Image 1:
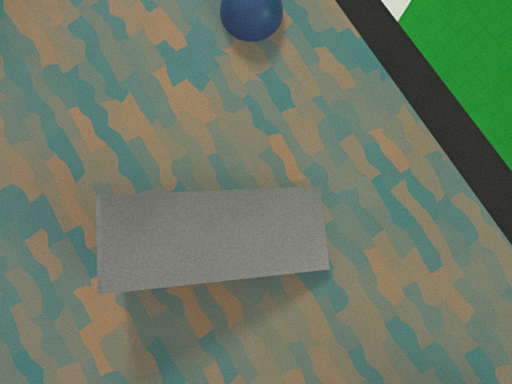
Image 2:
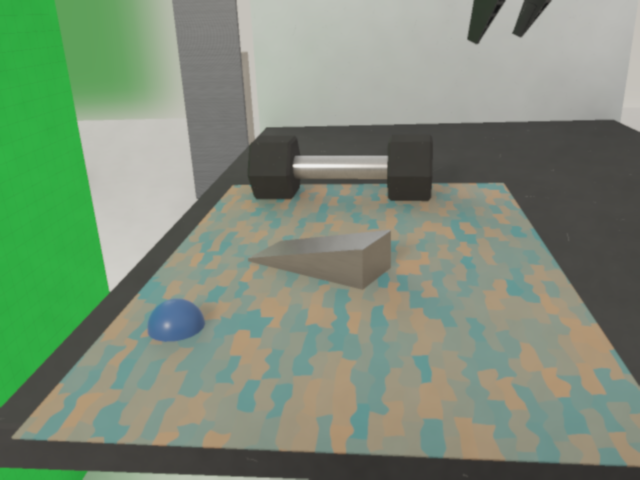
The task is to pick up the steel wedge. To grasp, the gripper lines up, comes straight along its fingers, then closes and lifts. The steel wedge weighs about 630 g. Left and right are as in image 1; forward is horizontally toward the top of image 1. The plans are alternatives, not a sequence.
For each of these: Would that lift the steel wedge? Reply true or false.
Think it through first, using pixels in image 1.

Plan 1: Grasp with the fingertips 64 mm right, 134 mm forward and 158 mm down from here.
Open fingertips: (197, 164) and (194, 322)
Their height above the table: 4 mm
Way in: clear.
The fingers overlap it by 25 mm from their tips.
Width at the pads: 44 mm
Once gripped, the pads press on it about 5° from head-on.
Weight: about 630 g
Center of mass: (192, 237)
The pads can hold that.
Answer: true

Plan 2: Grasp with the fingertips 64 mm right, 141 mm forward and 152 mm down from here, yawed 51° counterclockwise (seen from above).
Open fingertips: (133, 178) and (256, 280)
Their height above the table: 10 mm
Way in: a finger hits the steel wedge at (261, 275).
Answer: false

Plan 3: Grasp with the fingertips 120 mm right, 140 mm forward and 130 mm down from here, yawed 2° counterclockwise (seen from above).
Open fingertips: (306, 139) and (318, 321)
Their height above the table: 31 mm
Way in: clear.
Between the pads: nothing. They close 28 mm short of it.
Answer: false

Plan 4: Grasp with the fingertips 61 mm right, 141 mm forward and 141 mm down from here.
Open fingertips: (185, 143) and (180, 314)
Their height above the table: 21 mm
Way in: clear.
The fingers overlap it by 5 mm from their tips.
Width at the pads: 43 mm
Once gripped, the pads press on it head-on.
Weight: about 630 g
Center of mass: (192, 237)
The pads can hold that.
Answer: true

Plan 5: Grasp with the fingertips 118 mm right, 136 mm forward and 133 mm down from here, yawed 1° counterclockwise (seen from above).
Open fingertips: (303, 150) and (311, 331)
Their height above the table: 29 mm
Way in: clear.
Between the pads: nothing. They close 24 mm short of it.
Answer: false
